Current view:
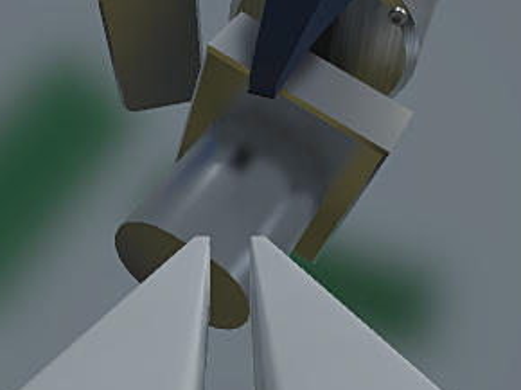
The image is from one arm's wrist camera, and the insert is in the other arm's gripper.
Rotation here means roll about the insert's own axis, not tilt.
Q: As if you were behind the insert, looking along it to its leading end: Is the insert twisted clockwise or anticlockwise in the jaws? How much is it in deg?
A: 13.8 degrees anticlockwise
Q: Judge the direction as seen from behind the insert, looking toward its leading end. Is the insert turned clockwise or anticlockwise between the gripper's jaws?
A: Anticlockwise
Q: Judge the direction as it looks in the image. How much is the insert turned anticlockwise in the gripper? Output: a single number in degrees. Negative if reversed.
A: -13.8
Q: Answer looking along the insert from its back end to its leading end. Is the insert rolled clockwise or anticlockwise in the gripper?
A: Anticlockwise
